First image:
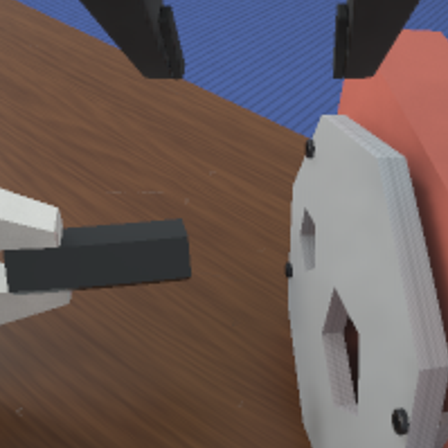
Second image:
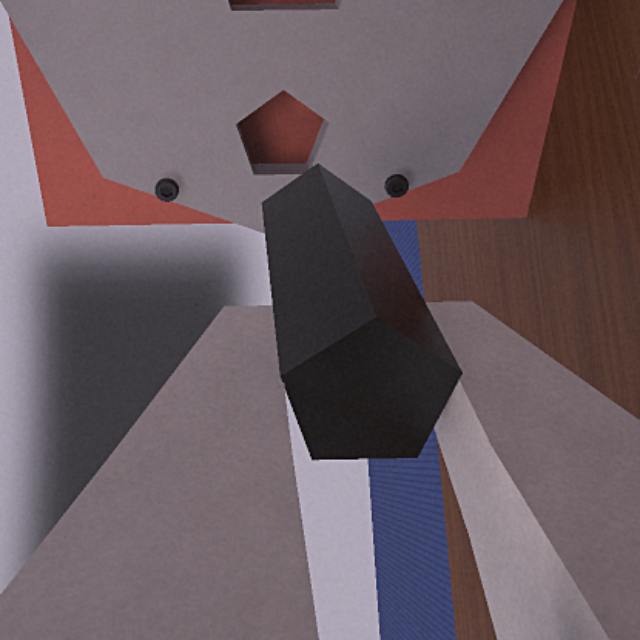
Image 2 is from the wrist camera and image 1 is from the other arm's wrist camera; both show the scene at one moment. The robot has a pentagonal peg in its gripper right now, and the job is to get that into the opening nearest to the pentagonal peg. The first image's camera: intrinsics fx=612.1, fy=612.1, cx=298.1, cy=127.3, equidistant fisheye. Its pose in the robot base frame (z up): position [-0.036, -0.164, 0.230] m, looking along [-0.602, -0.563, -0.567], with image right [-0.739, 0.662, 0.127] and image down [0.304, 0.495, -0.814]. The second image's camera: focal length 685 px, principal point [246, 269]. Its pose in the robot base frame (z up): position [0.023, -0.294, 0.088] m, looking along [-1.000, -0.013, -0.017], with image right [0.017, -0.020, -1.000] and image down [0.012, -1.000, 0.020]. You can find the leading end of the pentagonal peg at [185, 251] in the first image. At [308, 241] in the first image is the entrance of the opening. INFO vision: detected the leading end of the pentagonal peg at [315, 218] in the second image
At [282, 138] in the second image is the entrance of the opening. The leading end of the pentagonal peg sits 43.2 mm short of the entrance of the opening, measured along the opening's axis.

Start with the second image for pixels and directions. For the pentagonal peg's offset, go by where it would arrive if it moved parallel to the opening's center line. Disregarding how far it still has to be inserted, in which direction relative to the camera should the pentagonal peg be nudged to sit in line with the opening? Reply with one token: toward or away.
toward

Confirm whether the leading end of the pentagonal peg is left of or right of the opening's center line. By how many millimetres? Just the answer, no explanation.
4 mm right

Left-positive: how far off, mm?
-4 mm

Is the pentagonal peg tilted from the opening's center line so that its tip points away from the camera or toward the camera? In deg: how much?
6° away

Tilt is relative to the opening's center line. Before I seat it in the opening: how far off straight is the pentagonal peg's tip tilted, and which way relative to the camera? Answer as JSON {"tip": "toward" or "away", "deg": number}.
{"tip": "away", "deg": 6}

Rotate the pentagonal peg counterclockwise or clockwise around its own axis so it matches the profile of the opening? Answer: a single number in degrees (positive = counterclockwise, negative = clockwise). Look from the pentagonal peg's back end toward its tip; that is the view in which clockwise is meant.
0

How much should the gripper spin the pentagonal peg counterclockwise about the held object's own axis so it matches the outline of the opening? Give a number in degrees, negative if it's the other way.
0
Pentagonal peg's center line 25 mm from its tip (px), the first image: [115, 258]
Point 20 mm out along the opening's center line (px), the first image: [252, 244]
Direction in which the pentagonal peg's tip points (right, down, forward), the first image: [0.95, -0.06, 0.31]
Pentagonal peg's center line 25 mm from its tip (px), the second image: [331, 270]
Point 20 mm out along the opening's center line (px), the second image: [288, 168]
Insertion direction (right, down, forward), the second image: [-0.02, -0.52, 0.85]
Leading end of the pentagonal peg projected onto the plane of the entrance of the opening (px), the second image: [297, 142]
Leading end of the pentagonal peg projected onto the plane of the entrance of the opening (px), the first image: [305, 246]

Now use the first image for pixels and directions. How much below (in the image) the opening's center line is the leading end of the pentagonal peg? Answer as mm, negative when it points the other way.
+2

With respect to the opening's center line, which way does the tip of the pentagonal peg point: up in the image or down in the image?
Up

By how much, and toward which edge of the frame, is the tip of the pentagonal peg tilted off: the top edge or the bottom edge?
4° toward the top edge
